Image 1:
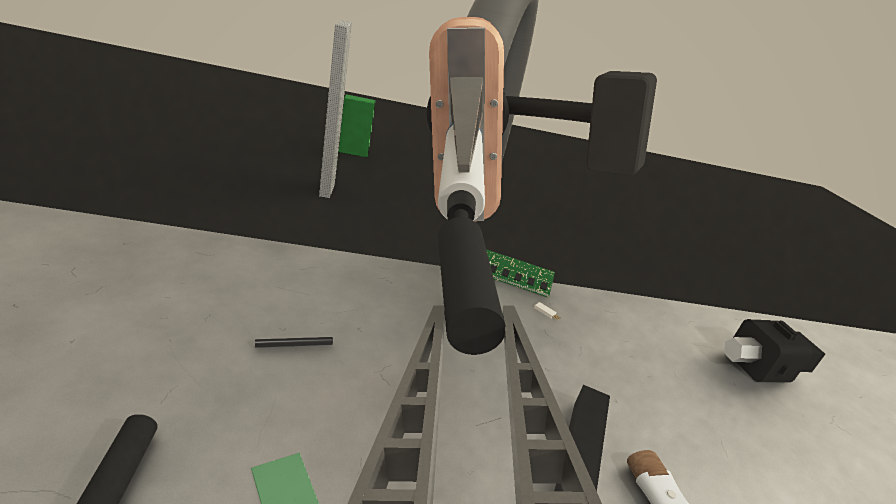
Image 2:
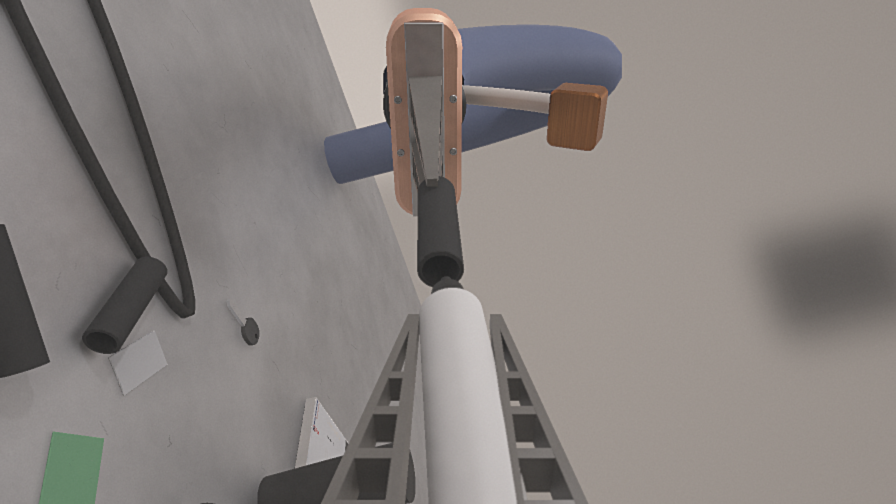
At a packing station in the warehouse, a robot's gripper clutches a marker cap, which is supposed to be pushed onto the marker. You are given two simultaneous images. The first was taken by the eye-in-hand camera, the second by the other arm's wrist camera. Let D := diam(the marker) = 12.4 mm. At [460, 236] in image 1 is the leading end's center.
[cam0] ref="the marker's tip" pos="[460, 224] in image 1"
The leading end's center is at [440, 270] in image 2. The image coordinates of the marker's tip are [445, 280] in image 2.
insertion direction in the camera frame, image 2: [0.09, 0.49, -0.86]
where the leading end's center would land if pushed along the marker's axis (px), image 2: [442, 281]
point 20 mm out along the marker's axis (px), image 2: [441, 252]
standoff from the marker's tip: 6.9 mm
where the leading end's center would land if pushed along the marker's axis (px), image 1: [460, 227]
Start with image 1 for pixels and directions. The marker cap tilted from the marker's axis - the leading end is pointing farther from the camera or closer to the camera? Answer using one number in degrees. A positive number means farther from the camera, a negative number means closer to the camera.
2
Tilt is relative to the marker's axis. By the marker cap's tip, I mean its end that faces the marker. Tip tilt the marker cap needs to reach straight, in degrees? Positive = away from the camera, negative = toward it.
-2°
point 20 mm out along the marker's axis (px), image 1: [459, 251]
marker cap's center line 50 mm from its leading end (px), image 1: [473, 315]
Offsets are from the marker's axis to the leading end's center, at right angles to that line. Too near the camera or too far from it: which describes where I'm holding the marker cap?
Too far from it.
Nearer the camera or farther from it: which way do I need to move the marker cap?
Nearer the camera.
